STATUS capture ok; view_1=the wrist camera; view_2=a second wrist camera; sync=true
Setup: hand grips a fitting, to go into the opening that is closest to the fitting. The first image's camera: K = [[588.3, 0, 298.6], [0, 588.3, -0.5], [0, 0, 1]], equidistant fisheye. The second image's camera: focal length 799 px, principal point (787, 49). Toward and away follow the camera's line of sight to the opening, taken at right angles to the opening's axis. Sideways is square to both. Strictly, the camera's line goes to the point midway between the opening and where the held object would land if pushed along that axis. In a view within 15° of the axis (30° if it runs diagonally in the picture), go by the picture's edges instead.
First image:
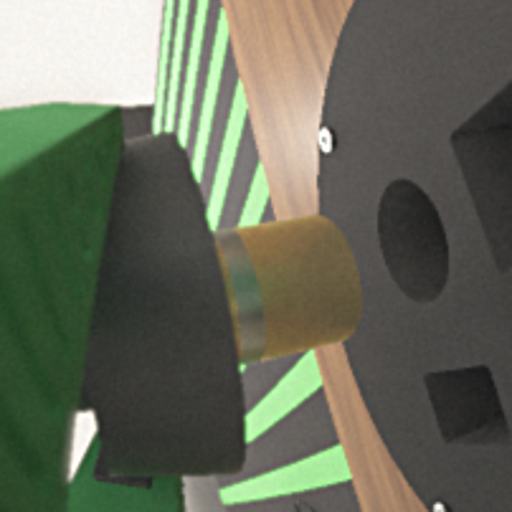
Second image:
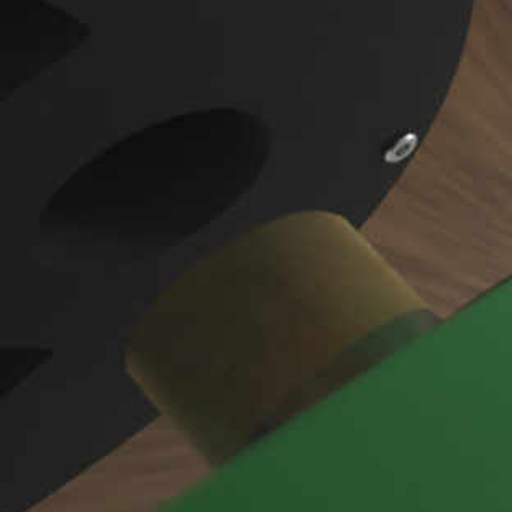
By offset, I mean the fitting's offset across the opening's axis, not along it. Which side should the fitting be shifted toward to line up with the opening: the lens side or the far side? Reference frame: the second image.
the far side
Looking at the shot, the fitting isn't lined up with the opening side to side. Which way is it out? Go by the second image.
Left
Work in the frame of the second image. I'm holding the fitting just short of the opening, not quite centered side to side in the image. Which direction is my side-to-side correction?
Rightward.
